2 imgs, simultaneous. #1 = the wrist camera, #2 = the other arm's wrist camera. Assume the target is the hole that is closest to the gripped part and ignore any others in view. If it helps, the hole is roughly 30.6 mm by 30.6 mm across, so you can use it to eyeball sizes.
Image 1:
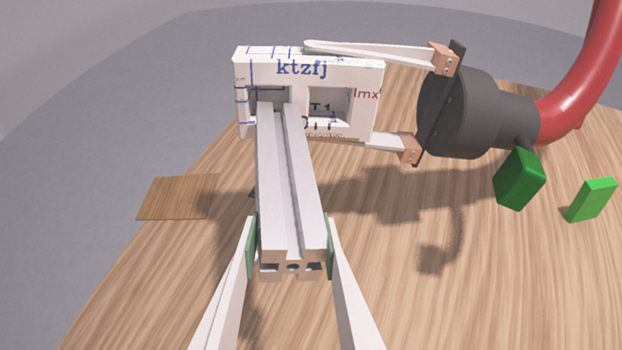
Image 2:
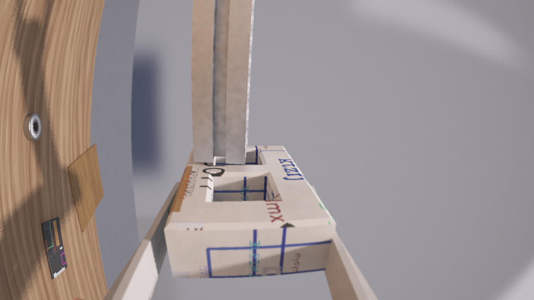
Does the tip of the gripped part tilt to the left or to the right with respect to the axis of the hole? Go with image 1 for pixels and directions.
Left

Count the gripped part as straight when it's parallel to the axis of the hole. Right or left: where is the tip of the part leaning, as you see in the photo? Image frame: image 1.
left

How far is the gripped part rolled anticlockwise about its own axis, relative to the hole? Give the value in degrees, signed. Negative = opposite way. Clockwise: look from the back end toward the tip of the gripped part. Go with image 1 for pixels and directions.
-7

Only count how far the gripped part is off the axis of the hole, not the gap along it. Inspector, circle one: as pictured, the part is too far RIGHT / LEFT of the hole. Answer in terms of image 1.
Right

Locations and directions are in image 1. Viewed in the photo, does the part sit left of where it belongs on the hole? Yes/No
No

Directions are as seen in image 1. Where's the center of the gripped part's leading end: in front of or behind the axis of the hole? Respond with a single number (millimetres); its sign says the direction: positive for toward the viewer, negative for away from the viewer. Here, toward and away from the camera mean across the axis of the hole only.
-9.1

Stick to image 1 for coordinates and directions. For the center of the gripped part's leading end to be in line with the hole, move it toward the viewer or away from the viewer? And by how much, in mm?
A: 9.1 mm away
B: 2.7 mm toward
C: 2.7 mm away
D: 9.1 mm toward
D

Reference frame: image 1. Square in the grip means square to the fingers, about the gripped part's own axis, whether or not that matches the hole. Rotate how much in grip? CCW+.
+7°
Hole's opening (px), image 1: [268, 105]
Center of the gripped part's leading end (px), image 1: [275, 120]
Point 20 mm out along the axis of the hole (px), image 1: [265, 120]
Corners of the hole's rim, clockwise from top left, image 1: [246, 86], [289, 87], [288, 122], [249, 122]
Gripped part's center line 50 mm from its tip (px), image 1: [280, 164]
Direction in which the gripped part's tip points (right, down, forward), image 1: [-0.14, -0.68, 0.72]
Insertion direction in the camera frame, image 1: [-0.02, -0.68, 0.73]
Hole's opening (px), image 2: [237, 155]
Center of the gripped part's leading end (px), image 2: [222, 152]
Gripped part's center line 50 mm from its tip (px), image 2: [223, 72]
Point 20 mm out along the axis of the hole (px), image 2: [238, 126]
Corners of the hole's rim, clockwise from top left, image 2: [215, 148], [258, 148], [263, 163], [213, 164]
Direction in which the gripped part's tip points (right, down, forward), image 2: [-0.06, 0.91, 0.41]
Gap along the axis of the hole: 4.4 mm
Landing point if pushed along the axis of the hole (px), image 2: [222, 158]
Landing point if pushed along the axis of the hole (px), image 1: [276, 116]

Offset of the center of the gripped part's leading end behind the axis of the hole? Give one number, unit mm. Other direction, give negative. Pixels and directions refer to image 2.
-5.9

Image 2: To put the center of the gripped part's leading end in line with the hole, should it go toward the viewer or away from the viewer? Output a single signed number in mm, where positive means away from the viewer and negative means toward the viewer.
5.9
